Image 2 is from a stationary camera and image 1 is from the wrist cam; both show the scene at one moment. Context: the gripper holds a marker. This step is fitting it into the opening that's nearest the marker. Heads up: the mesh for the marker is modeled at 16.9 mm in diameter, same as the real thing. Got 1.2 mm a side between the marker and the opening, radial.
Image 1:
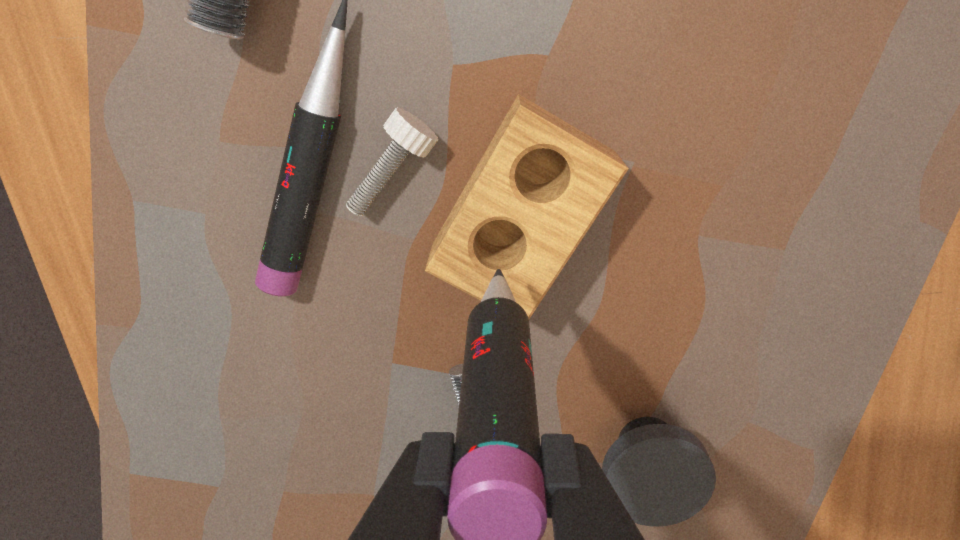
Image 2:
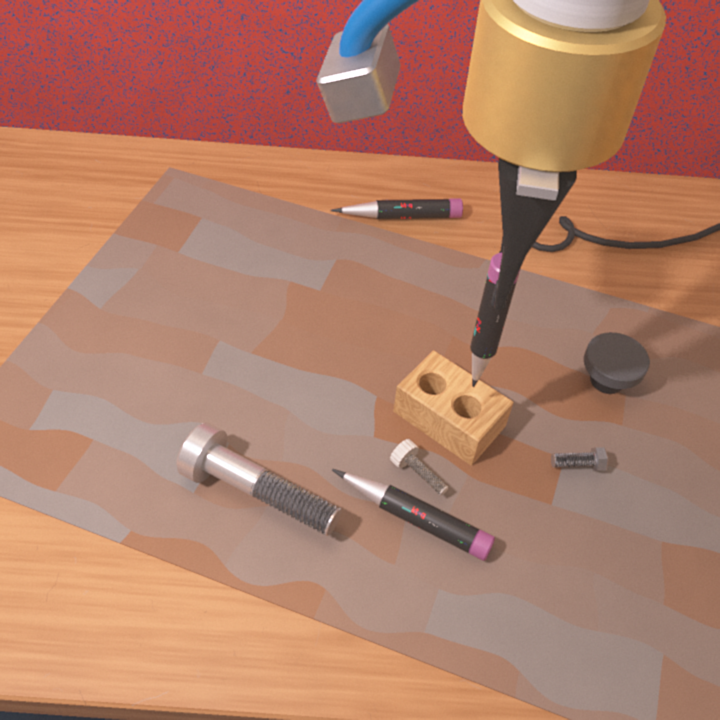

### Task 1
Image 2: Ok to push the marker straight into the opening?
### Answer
Yes. It's lined up and straight, so guide it straight in.
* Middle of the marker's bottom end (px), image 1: (498, 271)
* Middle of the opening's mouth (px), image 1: (499, 247)
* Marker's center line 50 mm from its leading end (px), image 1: (498, 343)
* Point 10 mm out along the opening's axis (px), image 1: (499, 257)
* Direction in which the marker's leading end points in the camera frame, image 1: [0.03, -0.37, 0.93]
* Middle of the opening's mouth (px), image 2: (467, 405)
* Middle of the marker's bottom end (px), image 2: (473, 386)
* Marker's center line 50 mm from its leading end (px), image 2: (486, 337)
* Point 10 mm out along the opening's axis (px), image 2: (469, 396)
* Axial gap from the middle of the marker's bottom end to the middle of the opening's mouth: 22 mm
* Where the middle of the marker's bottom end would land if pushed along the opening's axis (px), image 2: (468, 405)
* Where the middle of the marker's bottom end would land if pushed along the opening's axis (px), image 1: (498, 248)
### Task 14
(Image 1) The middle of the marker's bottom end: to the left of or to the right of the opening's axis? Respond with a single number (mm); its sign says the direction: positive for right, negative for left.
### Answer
0
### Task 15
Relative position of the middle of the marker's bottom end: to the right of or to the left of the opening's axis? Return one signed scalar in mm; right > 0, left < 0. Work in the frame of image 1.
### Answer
0
